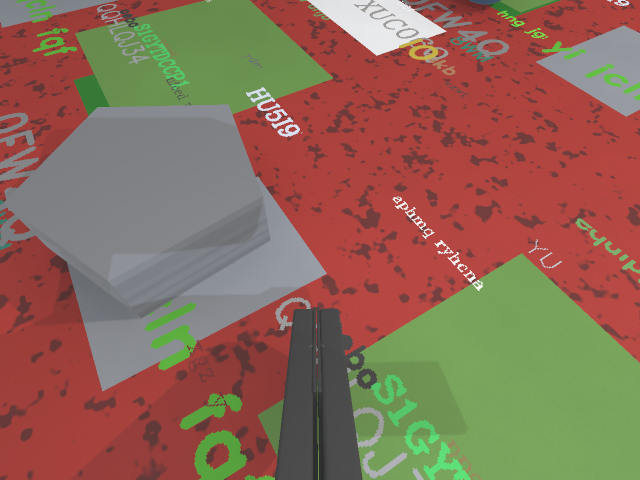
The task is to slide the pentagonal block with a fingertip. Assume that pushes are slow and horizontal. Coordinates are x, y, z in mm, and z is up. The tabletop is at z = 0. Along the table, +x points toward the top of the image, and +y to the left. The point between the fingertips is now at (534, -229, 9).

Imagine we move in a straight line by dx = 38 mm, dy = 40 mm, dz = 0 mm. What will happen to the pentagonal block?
It slides along with almost no turn.

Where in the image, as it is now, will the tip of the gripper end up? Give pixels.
(192, 233)
